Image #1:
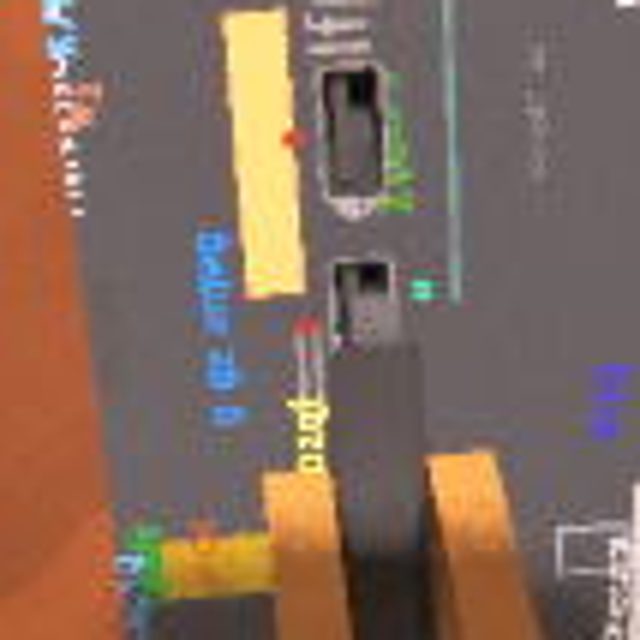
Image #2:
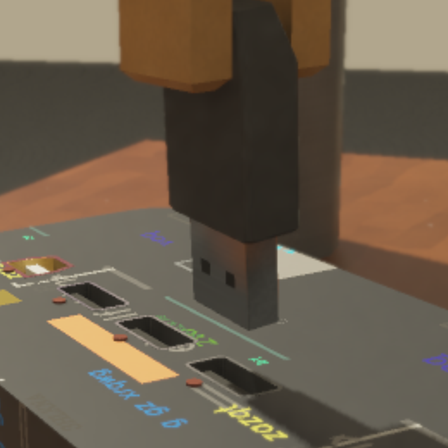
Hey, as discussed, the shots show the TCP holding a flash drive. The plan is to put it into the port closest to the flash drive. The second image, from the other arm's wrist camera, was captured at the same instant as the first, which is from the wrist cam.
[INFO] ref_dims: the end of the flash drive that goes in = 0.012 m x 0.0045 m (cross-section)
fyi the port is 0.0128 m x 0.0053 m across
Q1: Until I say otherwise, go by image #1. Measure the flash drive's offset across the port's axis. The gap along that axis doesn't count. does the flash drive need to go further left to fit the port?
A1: yes
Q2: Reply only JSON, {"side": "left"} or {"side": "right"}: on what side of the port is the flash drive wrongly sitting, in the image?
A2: {"side": "right"}
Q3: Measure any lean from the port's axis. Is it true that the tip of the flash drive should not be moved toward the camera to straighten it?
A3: Yes
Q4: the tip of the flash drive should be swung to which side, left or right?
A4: left
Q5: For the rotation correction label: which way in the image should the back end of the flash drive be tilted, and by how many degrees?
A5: Right, 5°
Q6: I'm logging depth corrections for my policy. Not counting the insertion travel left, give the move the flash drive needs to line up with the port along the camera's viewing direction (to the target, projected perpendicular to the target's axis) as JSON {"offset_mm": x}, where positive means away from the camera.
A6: {"offset_mm": 1}
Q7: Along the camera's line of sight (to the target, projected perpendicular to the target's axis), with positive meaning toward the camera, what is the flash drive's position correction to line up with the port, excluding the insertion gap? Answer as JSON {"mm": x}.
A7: {"mm": -1}
